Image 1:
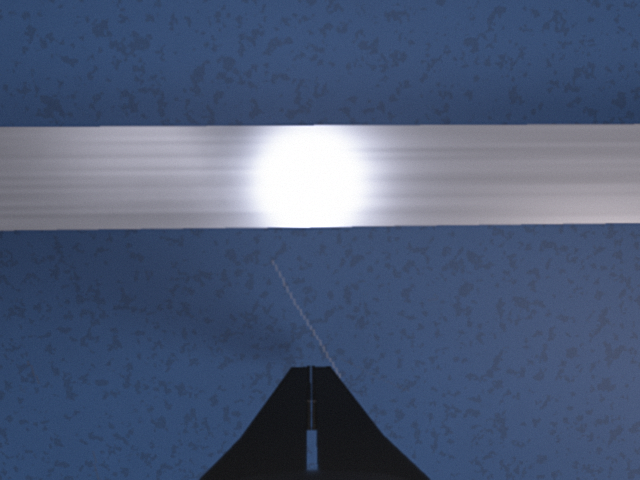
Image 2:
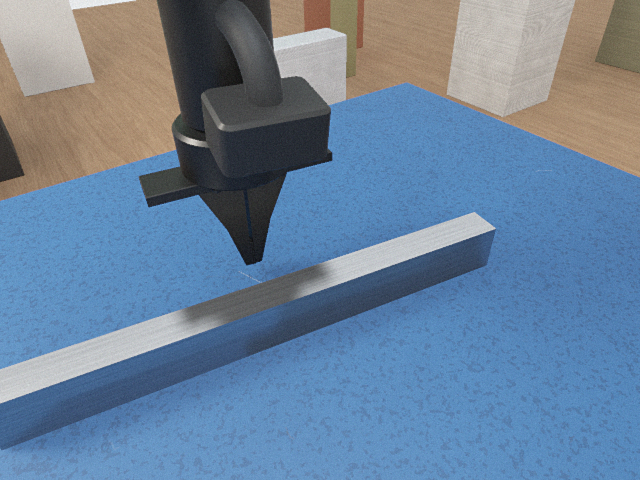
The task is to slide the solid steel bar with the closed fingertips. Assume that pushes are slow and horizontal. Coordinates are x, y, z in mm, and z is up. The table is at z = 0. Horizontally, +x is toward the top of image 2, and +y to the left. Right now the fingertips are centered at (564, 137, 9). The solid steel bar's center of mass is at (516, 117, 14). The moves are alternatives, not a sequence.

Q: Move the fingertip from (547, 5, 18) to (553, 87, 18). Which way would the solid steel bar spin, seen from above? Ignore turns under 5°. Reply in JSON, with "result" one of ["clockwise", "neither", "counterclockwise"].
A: {"result": "counterclockwise"}

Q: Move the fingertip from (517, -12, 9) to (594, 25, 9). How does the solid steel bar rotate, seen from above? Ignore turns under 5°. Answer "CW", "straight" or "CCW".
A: CCW

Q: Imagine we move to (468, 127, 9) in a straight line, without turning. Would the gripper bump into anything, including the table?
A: Yes.

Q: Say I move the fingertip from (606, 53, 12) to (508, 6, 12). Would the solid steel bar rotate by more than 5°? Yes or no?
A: Yes

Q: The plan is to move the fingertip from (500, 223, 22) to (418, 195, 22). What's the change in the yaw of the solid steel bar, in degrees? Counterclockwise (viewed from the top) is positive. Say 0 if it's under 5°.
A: 22

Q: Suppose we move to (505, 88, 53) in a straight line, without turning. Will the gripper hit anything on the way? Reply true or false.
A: false

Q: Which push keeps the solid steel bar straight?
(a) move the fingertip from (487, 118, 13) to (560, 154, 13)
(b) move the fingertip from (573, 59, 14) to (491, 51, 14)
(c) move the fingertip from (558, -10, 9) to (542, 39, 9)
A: (c)

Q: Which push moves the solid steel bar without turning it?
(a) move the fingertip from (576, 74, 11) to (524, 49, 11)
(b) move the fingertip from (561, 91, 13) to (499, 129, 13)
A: (b)
